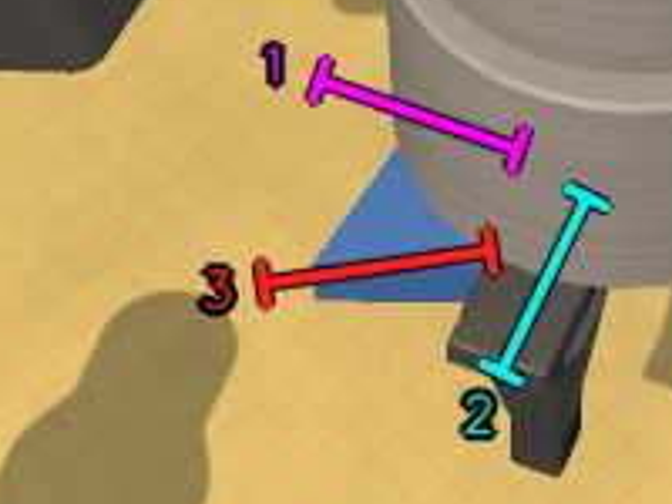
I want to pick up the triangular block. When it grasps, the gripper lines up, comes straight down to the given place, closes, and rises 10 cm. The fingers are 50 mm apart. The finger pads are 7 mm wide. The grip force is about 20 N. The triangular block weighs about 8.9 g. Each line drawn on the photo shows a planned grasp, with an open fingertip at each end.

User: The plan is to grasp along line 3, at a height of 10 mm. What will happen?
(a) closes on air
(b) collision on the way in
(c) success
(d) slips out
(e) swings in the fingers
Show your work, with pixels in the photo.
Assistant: Open fingertips: [263, 283] and [490, 250]
Way in: clear.
The fingers overlap it by 4 mm from their tips.
Width at the pads: 36 mm
Once gripped, the pads press on it about 5° from head-on.
Weight: about 8.9 g
Center of mass: [404, 238], 9 mm horizontally from the middle of where it's gripped
The pads can hold that.
Answer: c
